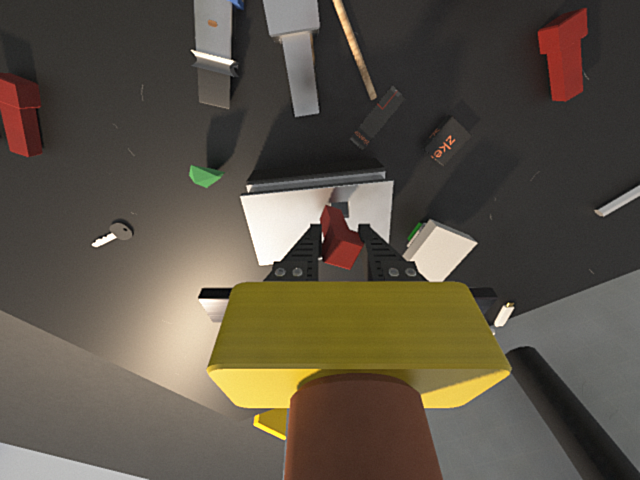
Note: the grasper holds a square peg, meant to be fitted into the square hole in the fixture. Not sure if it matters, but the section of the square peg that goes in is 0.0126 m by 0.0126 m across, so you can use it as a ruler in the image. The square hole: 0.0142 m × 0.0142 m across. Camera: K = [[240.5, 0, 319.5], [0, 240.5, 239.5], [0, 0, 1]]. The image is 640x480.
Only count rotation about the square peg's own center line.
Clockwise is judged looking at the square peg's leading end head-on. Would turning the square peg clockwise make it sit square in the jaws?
yes
